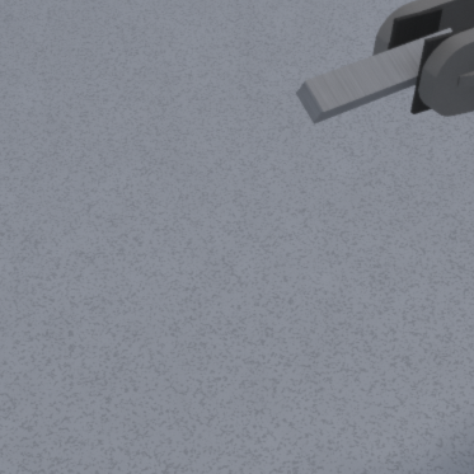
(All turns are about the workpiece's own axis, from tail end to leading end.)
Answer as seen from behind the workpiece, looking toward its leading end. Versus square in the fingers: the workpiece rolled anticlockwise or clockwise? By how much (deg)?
anticlockwise, 30°
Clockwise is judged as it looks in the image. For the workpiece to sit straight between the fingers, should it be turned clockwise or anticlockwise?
anticlockwise
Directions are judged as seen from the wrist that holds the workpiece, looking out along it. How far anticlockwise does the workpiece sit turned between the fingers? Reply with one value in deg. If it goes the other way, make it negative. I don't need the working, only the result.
30
